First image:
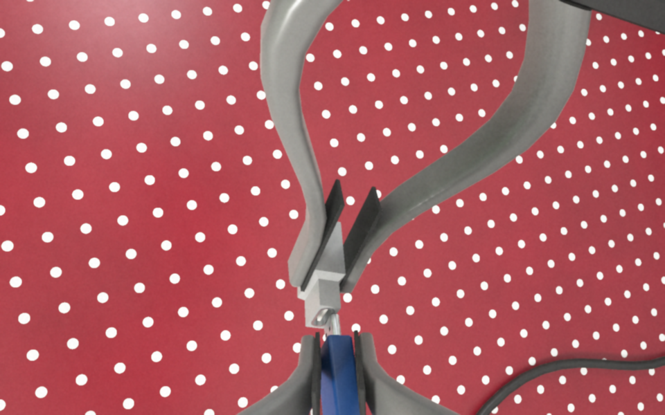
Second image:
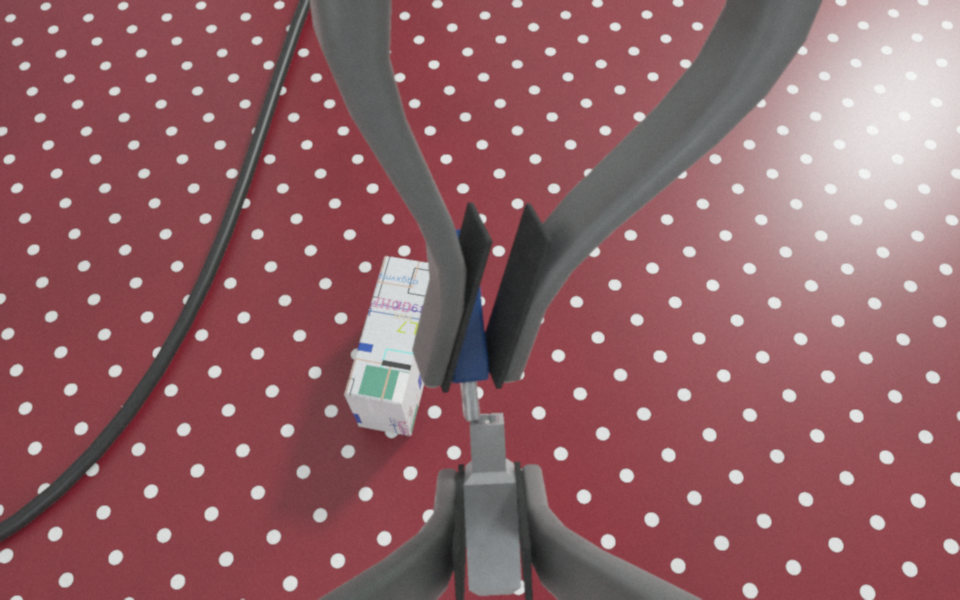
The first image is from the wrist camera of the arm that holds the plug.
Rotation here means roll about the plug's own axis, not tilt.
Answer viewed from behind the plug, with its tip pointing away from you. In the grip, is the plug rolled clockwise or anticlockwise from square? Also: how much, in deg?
clockwise, 17°
